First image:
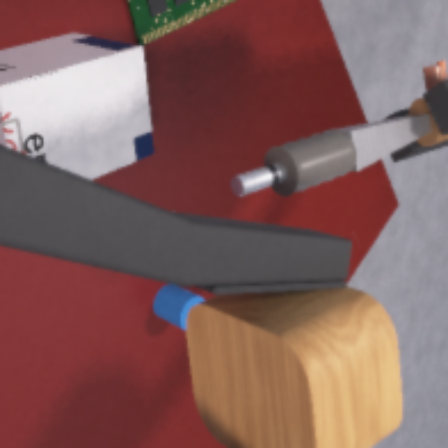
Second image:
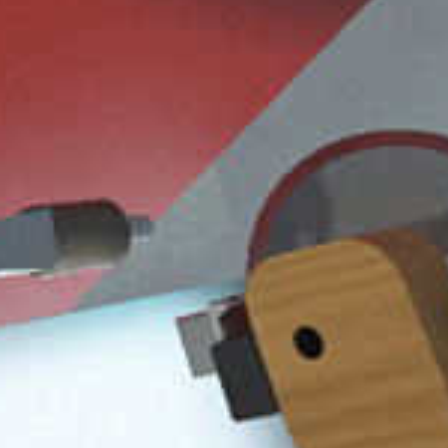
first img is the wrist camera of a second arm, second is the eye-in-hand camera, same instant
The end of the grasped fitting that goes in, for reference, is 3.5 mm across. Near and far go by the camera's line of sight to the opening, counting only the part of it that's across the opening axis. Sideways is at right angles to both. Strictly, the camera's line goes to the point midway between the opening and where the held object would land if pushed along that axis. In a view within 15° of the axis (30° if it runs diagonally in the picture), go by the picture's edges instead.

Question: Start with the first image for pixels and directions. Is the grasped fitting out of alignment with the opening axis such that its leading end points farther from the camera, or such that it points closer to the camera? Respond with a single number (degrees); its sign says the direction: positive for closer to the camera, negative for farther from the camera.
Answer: 1
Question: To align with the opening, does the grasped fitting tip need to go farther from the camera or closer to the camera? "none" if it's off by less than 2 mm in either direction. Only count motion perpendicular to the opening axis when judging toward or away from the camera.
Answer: Closer
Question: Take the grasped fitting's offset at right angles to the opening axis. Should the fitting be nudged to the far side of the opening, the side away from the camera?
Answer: No
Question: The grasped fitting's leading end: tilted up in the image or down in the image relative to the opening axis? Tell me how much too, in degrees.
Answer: Down, 1°
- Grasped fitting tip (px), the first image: (237, 186)
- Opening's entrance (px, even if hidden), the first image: (316, 318)
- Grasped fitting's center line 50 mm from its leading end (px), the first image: (423, 122)
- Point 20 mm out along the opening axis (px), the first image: (403, 274)
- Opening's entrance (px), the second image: (308, 342)
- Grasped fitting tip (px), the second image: (143, 227)
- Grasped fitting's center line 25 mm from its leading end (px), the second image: (31, 241)
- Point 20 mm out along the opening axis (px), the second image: (230, 372)
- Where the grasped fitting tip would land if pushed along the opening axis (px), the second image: (150, 226)
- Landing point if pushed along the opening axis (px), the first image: (228, 189)
